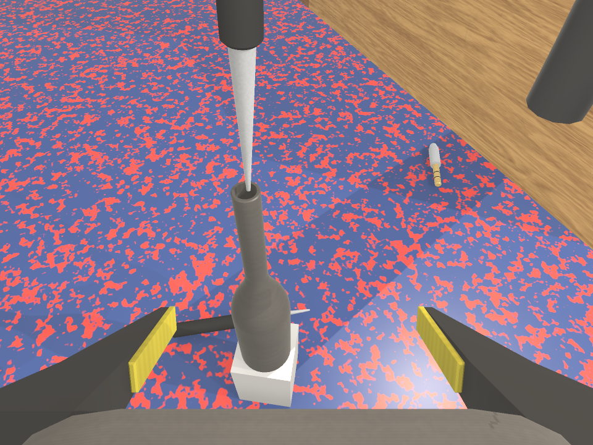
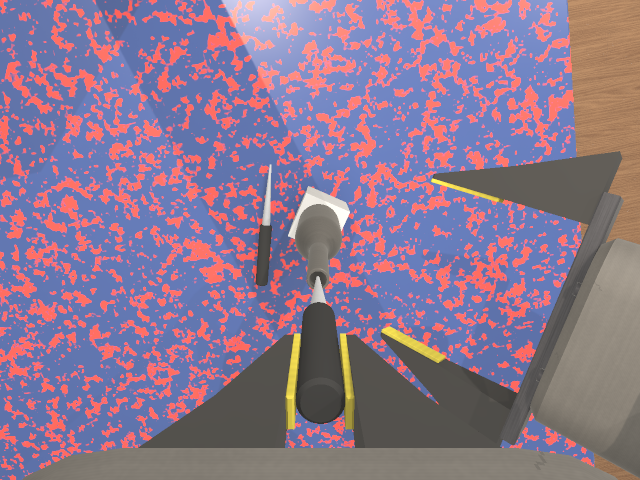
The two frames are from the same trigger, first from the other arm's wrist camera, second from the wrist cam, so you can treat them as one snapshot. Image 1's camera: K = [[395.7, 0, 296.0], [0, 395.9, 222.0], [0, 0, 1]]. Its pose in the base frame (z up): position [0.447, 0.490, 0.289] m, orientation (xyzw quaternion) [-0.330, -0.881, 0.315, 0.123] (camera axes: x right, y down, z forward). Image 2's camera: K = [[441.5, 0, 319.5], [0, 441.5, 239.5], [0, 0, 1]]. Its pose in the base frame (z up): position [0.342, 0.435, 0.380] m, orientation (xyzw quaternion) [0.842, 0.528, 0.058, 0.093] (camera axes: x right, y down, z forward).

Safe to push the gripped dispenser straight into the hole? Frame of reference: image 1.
Not yet. Swing the gripped dispenser's tail end 3° to the left, pivoting on its tip. Shift the gripped dispenser 1.0 mm to the left. Then slide it straight in.
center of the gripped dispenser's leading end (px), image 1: (248, 189)
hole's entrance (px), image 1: (245, 190)
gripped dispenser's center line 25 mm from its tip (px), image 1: (245, 130)
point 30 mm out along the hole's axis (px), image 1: (236, 117)
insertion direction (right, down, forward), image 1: [-0.01, 0.64, 0.77]
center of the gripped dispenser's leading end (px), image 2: (317, 277)
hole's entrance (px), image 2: (317, 279)
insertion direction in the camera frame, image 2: [0.00, -0.22, 0.98]
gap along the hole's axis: 0.2 mm
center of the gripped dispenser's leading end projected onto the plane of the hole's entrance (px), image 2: (317, 277)
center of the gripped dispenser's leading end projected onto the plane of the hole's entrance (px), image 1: (248, 190)
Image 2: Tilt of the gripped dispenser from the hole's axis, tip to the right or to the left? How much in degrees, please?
1° left
